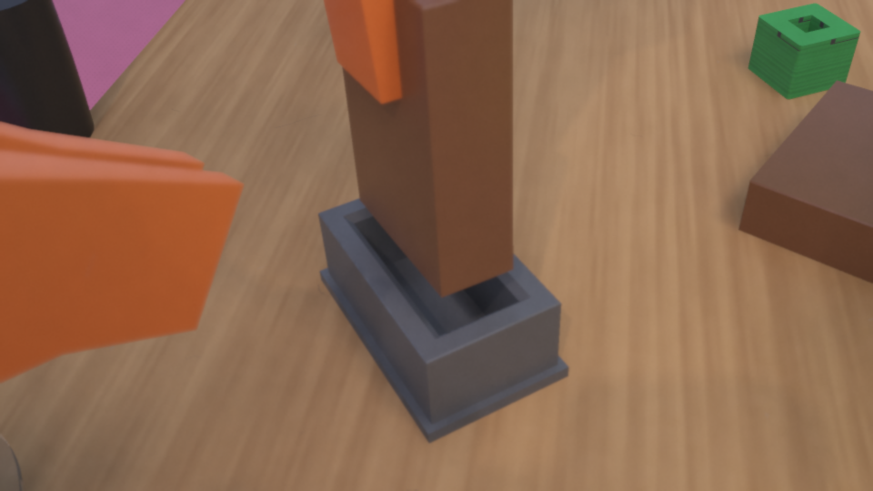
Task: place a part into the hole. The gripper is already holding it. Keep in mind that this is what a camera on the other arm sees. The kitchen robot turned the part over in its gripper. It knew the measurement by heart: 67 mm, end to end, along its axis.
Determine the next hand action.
Tilt the part's tail end 3.5° nearer to the camera, pivoting on its tip. Shift the part 2.1 mm further from the camera. Then guide it straight in.

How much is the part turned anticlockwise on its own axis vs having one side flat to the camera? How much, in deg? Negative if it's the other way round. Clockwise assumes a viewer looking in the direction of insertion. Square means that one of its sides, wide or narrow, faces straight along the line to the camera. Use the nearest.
25.2
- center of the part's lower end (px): [431, 234]
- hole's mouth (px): [431, 254]
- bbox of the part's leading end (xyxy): [362, 181, 510, 297]
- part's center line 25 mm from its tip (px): [425, 145]
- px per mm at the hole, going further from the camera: 2.7
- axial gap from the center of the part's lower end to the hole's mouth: 8.3 mm
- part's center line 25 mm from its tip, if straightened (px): [425, 149]
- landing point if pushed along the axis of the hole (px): [433, 259]
